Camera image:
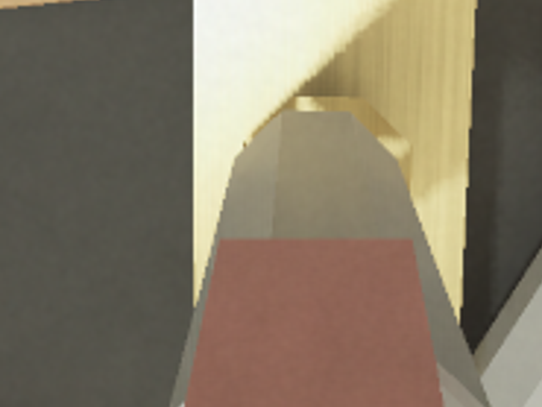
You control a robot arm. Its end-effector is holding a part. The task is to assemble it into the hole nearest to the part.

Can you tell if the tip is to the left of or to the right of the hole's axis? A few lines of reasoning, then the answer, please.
Tip at (315, 189), hole at (326, 177)
Gap along the axis ≈ 9.9 mm
Pushed straight in, it lands at (316, 172)
Its miss has a component of 10.5 px to the left
Scale that way ≈ 4.53 px/mm
Offset = 10.5 / 4.53 = 2.3 mm
Final answer: Left
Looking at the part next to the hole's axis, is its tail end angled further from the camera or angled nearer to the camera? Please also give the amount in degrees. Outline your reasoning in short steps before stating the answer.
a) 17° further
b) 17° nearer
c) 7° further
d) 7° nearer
Tip at (315, 189)
30 mm back along its center line: (317, 229)
If it were straight, that would be at (309, 247)
The difference has a component of 18.8 px nearer to the camera
At about 5.02 px/mm, that's 18.8 / 5.02 = 3.7 mm
Its tail end leans asin(3.7 / 30) = 7° that way, so its tip points further from the camera
Final answer: d
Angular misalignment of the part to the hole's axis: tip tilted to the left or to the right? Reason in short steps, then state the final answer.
Tip at (315, 189)
30 mm back along its center line: (317, 229)
If it were straight, that would be at (309, 247)
The difference has a component of 6.0 px to the right
At about 5.37 px/mm, that's 6.0 / 5.37 = 1.1 mm
Its tail end leans asin(1.1 / 30) = 2° that way, so its tip points to the left
Final answer: Left
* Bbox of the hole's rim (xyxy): [242, 96, 411, 256]
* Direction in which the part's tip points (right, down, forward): [-0.03, -0.09, 1.00]
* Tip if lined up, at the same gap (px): (325, 194)
